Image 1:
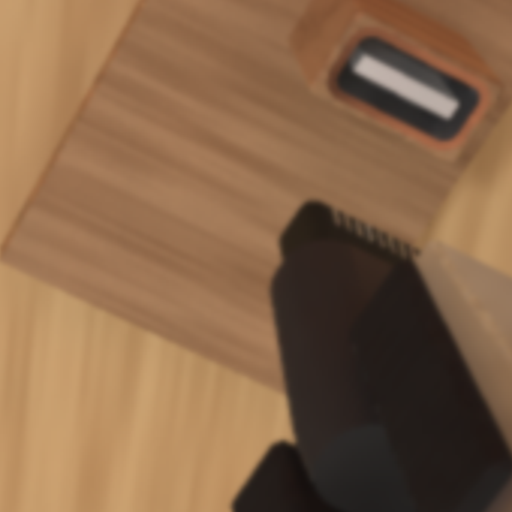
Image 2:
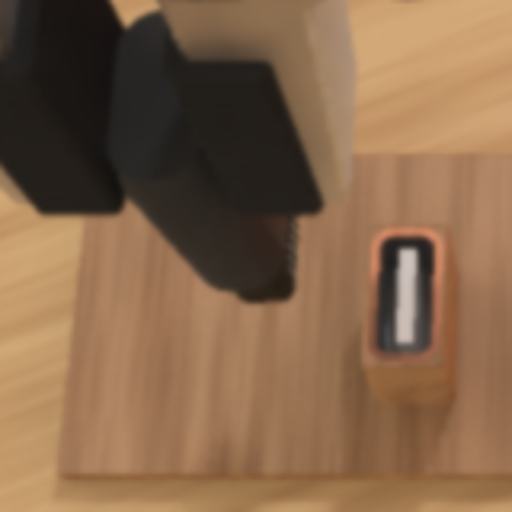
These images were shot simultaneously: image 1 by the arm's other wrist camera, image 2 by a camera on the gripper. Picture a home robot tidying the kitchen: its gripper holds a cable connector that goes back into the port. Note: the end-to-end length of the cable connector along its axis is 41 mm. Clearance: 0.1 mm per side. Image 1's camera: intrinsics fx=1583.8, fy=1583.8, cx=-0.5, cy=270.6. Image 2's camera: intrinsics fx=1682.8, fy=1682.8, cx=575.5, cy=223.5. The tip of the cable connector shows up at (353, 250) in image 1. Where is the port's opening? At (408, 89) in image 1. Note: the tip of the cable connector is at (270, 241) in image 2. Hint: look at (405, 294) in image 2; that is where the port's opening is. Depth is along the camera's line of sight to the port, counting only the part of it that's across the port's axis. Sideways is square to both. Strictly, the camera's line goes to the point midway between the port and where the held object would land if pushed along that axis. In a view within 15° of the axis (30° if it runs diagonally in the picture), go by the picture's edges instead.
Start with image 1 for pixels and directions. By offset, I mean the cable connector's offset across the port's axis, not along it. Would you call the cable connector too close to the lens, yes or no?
No
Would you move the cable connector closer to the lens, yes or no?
Yes
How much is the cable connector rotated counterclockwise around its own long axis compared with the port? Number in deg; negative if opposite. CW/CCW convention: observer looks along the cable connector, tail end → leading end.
0.0
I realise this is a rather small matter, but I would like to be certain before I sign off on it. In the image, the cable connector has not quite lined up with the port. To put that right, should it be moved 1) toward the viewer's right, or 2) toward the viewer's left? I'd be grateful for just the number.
1
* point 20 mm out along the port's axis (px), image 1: (451, 156)
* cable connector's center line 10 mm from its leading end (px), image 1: (366, 300)
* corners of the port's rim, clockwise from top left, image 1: (365, 30), (486, 93), (449, 146), (330, 85)
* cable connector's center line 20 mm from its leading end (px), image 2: (221, 176)
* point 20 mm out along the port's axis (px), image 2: (389, 238)
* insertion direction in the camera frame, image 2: [0.00, 0.36, 0.93]
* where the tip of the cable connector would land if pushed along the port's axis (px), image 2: (291, 284)
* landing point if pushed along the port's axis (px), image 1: (328, 192)
